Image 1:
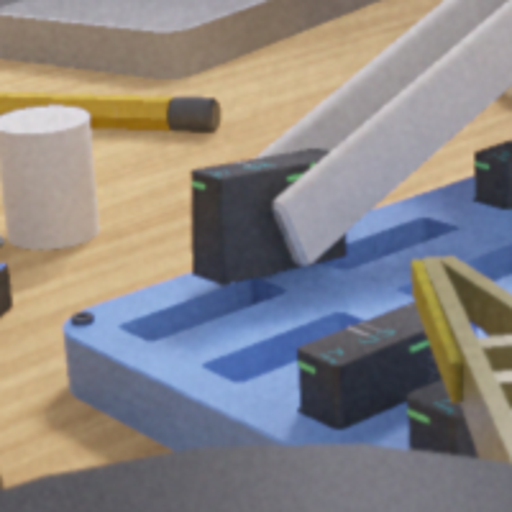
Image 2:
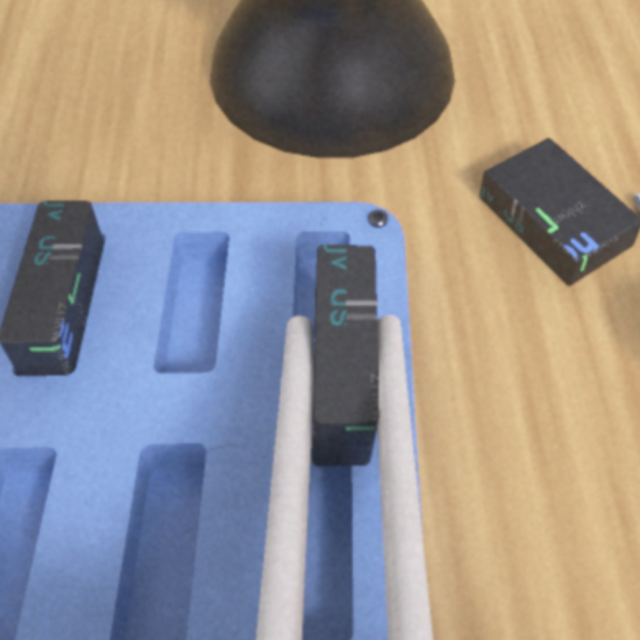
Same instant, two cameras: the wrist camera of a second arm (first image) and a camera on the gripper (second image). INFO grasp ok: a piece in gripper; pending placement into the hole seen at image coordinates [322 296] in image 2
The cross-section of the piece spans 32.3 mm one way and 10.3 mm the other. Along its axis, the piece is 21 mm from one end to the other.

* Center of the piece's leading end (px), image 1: (270, 265)
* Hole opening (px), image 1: (204, 308)
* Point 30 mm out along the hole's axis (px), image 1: (193, 155)
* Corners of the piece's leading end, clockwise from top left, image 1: (189, 274), (315, 246), (349, 256), (222, 286)
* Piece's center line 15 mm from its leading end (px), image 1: (270, 190)
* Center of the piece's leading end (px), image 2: (341, 378)
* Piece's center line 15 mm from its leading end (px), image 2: (345, 342)
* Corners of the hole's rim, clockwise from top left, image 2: (296, 231), (350, 230), (351, 369), (290, 371)
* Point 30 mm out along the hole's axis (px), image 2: (318, 197)
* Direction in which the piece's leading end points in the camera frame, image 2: [-0.12, 0.58, 0.81]
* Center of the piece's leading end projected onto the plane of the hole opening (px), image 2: (341, 384)
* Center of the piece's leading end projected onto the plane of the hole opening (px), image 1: (271, 274)
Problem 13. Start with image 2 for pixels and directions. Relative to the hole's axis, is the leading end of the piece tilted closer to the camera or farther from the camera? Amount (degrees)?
6° farther
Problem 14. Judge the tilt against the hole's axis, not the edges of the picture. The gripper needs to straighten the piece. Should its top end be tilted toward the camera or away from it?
away
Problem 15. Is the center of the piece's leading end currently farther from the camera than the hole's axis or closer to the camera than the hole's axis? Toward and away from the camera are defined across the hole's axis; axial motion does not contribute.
Closer
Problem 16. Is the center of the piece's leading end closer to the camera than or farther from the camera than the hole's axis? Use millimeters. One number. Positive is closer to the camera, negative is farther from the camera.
19.7
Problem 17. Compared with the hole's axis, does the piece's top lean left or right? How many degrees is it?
2° right
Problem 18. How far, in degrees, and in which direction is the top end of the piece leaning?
2° to the right
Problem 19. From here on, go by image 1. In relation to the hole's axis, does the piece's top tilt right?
Yes
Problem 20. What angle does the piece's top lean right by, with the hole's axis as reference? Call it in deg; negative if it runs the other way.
3
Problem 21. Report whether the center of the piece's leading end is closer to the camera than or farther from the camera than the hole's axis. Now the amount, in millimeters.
15.0 mm farther
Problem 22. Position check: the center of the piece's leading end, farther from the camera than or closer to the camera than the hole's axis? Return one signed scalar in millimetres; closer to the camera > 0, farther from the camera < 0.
-15.0
